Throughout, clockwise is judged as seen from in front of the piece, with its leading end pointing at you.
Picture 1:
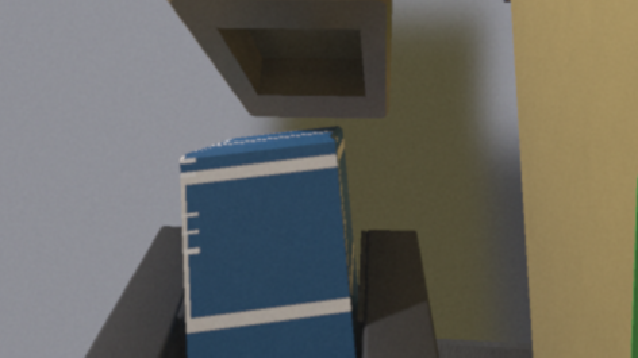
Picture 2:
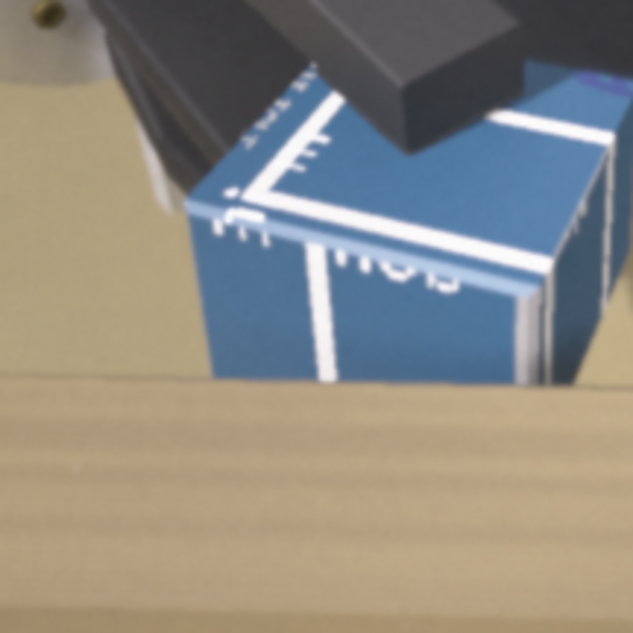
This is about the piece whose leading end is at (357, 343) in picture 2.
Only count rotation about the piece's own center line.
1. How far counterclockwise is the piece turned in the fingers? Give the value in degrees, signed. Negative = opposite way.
1
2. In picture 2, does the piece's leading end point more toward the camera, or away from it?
toward
